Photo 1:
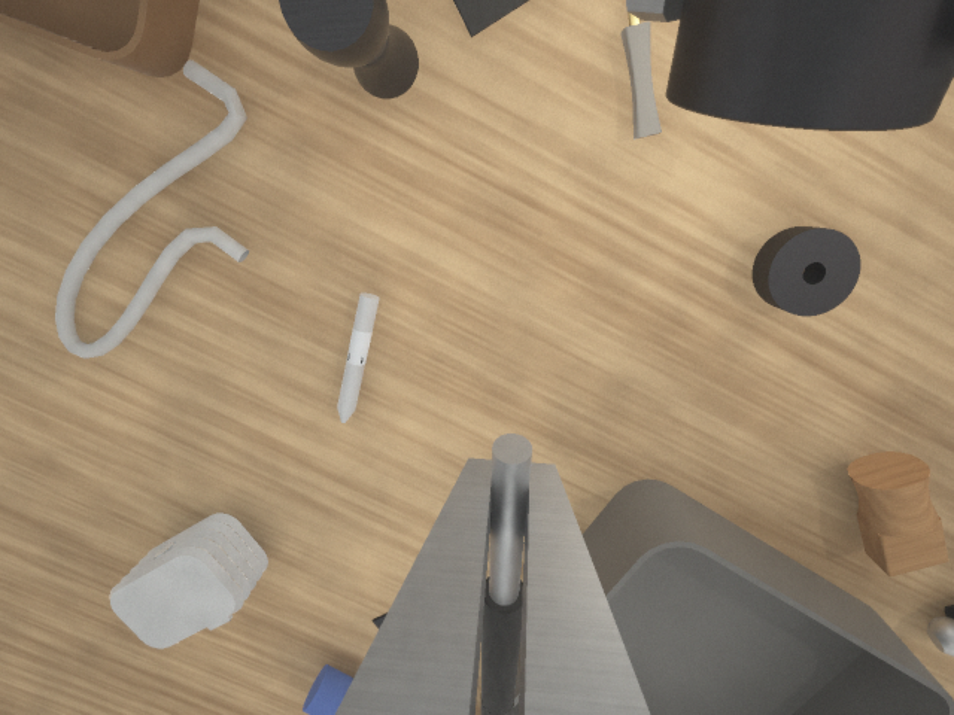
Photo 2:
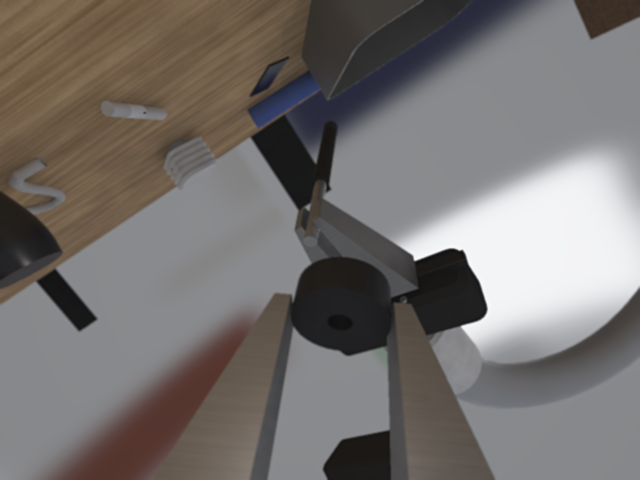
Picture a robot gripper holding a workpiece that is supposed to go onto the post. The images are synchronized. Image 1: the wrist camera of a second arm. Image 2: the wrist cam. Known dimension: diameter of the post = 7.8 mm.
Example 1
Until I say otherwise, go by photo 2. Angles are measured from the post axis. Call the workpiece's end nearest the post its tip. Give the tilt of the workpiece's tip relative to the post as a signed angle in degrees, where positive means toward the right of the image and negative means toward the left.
+2°
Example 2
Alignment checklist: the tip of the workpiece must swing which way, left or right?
left
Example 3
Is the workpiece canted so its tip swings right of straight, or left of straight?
Right
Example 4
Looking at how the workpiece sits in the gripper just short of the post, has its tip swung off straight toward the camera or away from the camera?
Its tip has swung 2° away from the camera.
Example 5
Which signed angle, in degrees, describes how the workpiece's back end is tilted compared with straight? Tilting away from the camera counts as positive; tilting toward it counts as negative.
-2°
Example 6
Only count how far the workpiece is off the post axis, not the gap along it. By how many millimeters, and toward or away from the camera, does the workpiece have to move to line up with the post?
34 mm away from the camera.
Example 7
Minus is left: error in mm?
17 mm
